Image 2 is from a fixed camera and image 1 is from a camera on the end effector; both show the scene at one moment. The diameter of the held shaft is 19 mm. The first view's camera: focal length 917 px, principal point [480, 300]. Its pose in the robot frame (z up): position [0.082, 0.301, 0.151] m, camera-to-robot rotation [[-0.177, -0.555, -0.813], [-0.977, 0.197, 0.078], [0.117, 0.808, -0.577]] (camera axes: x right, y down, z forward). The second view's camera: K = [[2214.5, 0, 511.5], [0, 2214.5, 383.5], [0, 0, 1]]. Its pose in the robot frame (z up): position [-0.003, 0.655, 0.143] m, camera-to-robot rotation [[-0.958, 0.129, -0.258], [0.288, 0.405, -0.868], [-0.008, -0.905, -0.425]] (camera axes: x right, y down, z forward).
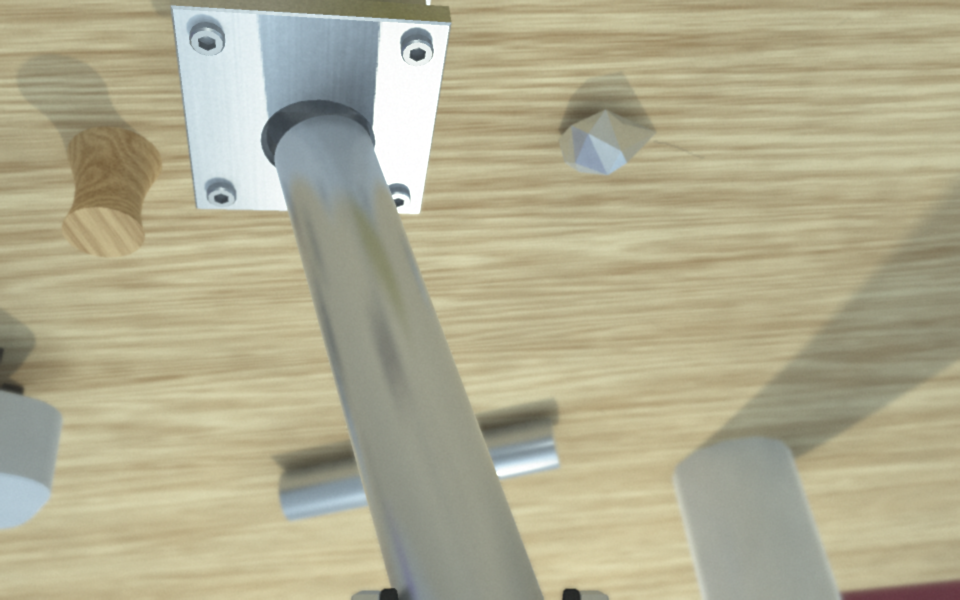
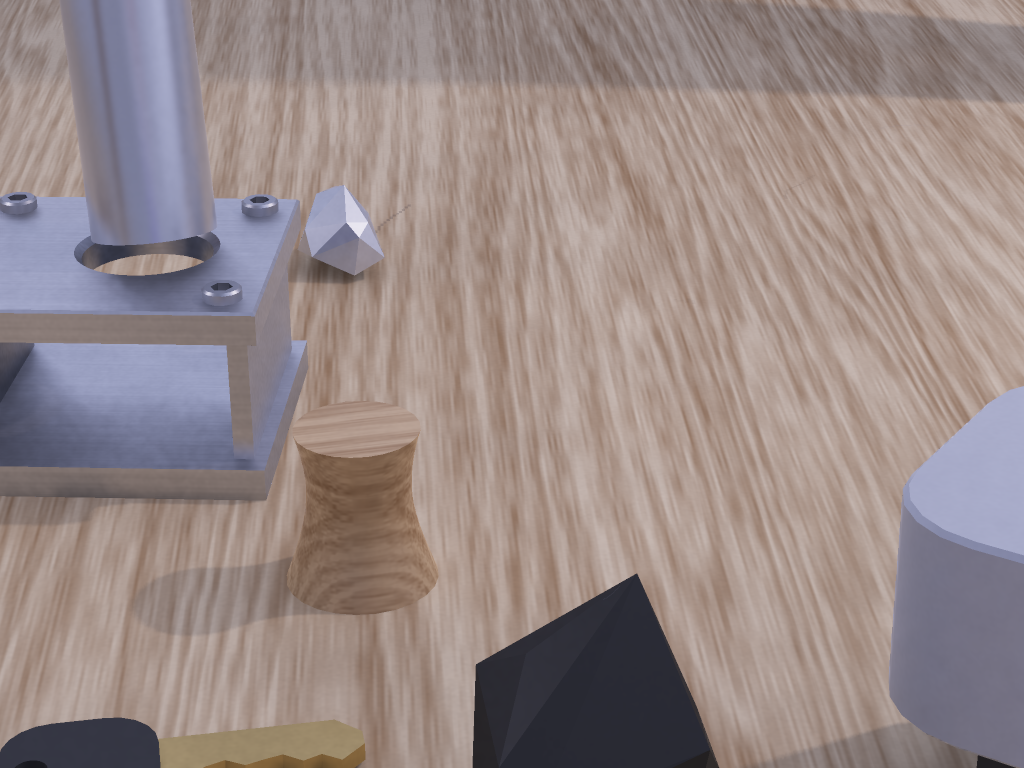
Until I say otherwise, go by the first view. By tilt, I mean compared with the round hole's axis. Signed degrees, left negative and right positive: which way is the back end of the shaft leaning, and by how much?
+11°

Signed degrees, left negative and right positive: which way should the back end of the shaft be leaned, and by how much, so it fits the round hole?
-11°

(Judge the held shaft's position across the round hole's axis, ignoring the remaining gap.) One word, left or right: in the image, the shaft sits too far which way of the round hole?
right

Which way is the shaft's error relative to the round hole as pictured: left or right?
Right

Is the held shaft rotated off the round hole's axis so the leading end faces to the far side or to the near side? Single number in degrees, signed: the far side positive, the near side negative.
5

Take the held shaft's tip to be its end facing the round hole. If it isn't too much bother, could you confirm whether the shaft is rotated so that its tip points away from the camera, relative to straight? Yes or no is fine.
Yes

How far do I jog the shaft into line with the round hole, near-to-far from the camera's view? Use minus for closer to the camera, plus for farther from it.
-1.1 mm

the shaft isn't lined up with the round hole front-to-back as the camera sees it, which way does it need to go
forward, toward the camera
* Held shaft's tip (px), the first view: [324, 154]
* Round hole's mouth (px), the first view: [318, 142]
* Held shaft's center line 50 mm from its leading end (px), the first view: [389, 355]
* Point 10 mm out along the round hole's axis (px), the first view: [319, 180]
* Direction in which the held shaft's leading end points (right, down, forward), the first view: [-0.31, -0.74, 0.60]
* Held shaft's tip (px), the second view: [154, 232]
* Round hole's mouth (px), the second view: [147, 247]
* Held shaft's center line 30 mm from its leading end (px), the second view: [129, 33]
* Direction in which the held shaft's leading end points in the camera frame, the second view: [0.08, 0.97, 0.24]
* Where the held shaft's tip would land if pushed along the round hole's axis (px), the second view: [155, 245]
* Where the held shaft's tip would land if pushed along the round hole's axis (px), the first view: [323, 147]
